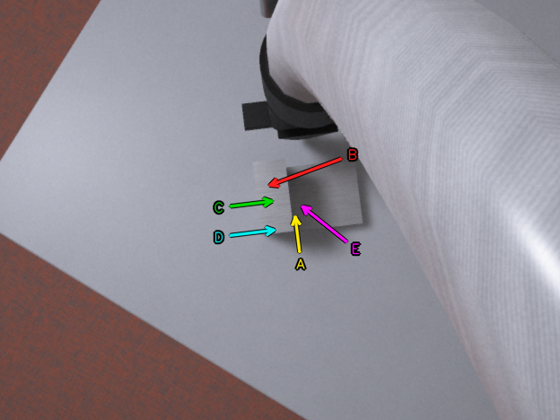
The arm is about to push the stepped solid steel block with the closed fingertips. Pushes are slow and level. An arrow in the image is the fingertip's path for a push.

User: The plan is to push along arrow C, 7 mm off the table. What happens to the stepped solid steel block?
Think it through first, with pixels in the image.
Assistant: The push goes from (230, 206) to (271, 201).
In the image, it goes mostly right.
The center of mass is at (292, 198).
The push's line passes through the center of mass.
Pushing right, through the center of mass, slides it with almost no turn.
Answer: It slides along with almost no turn.
